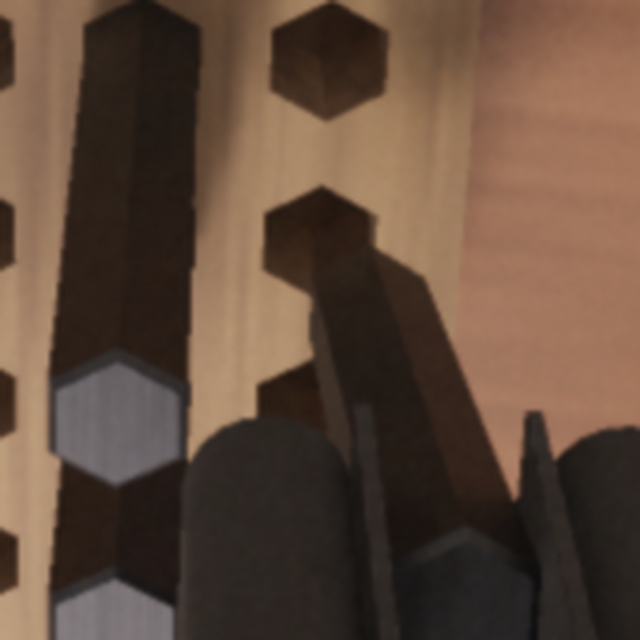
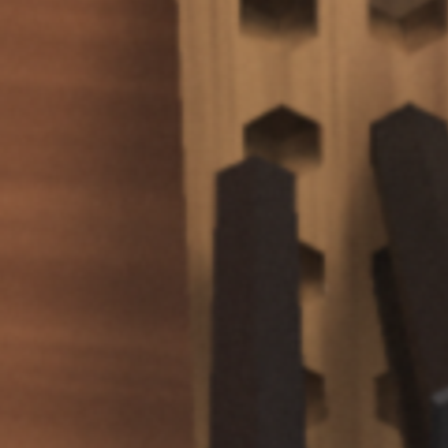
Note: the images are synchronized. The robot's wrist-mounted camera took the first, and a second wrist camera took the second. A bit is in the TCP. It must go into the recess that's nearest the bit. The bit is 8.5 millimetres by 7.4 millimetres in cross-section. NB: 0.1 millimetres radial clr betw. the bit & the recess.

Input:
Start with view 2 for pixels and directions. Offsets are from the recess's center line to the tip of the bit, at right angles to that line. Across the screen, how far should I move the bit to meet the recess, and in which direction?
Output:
2.8 mm to the right
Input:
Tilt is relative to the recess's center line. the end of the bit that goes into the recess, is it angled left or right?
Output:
right
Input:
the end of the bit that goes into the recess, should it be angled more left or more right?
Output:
left
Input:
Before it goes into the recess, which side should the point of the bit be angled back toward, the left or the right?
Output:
It should be angled back toward the left.
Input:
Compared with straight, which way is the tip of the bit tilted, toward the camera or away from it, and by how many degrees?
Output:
Toward the camera, 14°
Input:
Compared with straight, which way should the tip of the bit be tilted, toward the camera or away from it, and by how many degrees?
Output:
Away from the camera, 14°
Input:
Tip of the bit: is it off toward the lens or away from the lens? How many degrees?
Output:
Toward the lens, 14°
